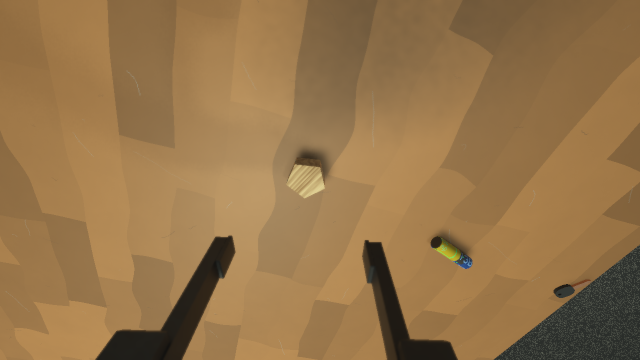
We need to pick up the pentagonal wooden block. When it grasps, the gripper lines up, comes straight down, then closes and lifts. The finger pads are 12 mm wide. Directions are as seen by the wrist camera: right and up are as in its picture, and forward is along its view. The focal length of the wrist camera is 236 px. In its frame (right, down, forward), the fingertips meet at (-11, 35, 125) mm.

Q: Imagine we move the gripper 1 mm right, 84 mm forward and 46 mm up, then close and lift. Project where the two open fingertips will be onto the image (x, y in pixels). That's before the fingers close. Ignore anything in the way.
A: (269, 165) and (346, 168)

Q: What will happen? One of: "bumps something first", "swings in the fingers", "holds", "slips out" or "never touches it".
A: holds

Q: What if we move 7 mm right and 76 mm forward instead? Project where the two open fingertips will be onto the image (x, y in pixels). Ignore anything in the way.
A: (274, 219) and (354, 222)

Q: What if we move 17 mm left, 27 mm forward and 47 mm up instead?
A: (222, 159) and (328, 162)
